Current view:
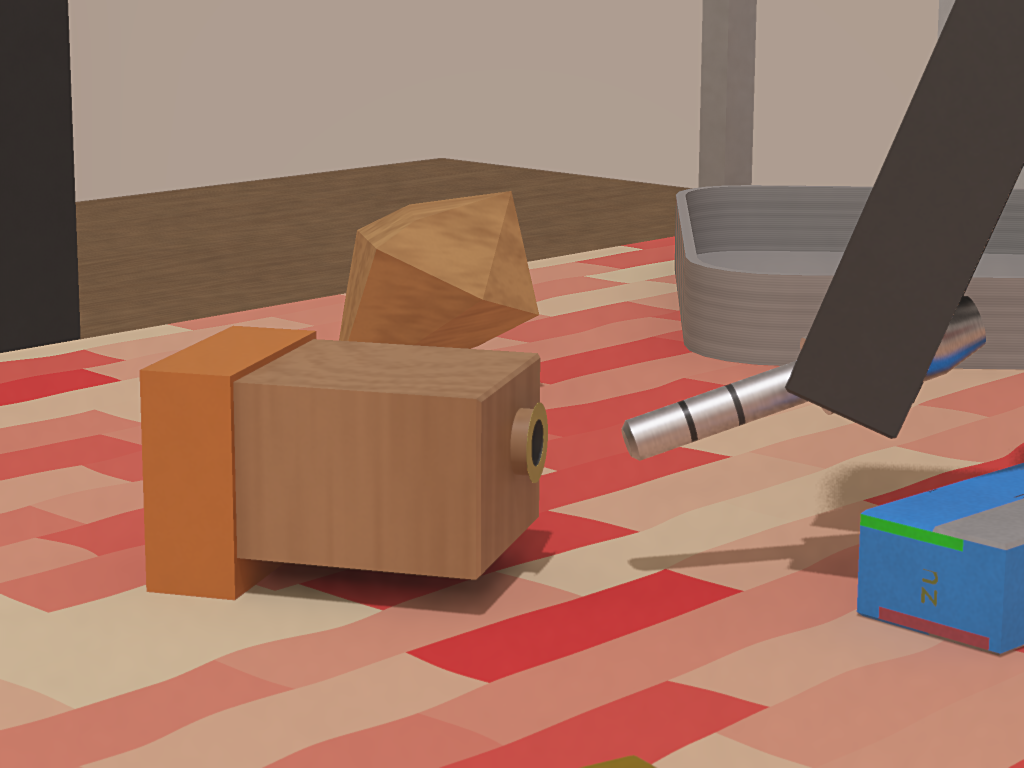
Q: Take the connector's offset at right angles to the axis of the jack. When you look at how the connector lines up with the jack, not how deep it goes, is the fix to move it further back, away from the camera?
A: No
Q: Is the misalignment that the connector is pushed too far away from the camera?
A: Yes
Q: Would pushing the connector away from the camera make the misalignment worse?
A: Yes
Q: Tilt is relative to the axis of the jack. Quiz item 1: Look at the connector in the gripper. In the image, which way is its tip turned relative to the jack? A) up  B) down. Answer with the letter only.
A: B
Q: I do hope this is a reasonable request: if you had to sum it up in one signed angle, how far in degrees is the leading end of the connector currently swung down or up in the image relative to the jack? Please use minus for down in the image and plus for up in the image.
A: -23°
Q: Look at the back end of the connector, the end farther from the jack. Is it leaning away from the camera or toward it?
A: Away
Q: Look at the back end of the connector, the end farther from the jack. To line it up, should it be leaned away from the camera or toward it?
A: Toward it
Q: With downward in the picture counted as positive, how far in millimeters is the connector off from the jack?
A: -1.0 mm
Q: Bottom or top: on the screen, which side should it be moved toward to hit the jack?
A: bottom
